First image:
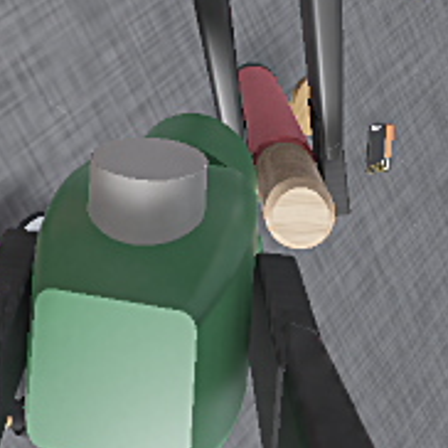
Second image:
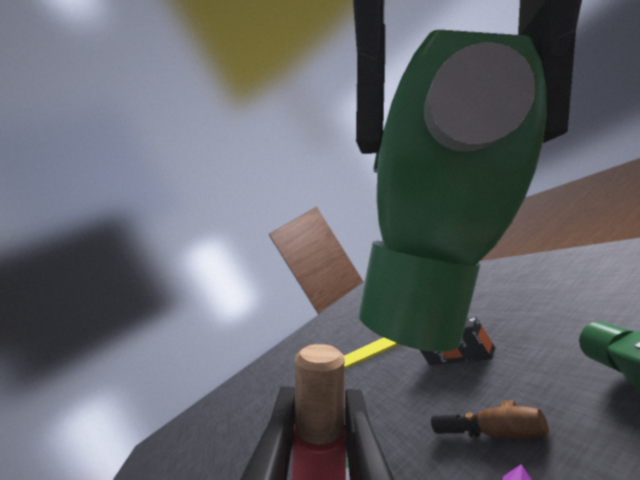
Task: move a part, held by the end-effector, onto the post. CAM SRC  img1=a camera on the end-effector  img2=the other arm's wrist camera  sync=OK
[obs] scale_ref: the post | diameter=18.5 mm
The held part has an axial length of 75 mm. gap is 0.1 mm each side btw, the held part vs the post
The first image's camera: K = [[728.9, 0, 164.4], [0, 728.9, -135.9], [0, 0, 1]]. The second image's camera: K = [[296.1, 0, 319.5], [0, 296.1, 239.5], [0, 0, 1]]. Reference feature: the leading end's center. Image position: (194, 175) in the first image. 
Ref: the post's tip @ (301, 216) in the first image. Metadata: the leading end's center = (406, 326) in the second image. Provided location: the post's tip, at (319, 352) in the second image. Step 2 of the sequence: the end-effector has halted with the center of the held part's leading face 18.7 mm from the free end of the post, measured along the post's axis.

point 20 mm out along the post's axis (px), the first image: (315, 254)
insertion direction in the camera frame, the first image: [0.02, 0.04, 1.00]
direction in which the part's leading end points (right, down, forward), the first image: [0.19, 0.05, 0.98]
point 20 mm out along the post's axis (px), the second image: (320, 300)
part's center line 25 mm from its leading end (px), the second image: (425, 243)
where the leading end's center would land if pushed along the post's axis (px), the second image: (404, 386)
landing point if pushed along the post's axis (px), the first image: (192, 147)
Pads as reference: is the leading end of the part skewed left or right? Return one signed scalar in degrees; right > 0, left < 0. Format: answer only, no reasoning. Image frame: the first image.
10
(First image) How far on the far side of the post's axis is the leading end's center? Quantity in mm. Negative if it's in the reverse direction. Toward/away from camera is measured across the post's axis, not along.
-23.2
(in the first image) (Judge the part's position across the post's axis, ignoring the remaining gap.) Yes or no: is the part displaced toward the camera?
Yes
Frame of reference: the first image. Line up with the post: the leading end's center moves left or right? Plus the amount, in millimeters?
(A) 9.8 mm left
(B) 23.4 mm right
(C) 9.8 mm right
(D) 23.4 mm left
B
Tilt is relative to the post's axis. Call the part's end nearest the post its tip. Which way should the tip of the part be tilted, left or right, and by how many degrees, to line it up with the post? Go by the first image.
Left, 9 degrees
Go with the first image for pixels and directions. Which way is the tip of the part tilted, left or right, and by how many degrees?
Right, 9 degrees
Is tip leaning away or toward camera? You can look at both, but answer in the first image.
away
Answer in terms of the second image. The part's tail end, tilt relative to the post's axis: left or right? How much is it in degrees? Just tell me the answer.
10° right
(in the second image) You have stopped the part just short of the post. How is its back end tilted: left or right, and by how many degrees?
Right, 10°
